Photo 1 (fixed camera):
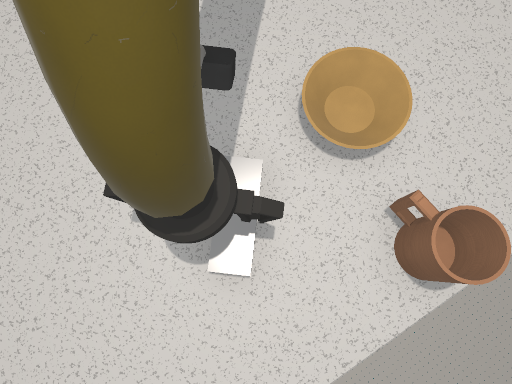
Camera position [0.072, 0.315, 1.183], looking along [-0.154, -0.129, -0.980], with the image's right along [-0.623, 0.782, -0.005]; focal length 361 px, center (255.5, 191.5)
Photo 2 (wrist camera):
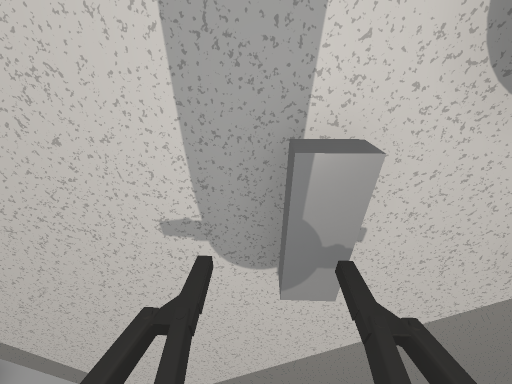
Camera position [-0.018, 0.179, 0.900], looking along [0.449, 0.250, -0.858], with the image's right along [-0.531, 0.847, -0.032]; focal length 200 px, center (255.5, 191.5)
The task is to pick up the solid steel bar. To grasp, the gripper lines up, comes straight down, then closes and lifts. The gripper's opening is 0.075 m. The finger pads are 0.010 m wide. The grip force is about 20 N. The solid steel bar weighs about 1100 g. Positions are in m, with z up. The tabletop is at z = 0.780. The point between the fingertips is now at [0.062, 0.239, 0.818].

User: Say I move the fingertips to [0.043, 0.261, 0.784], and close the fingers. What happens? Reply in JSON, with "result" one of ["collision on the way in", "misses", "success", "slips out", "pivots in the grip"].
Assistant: {"result": "success"}

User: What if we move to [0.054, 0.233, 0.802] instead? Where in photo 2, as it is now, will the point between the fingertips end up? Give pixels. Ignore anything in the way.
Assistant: [271, 232]

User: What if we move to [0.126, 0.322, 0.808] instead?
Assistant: [309, 329]

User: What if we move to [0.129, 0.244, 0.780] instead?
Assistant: [234, 272]
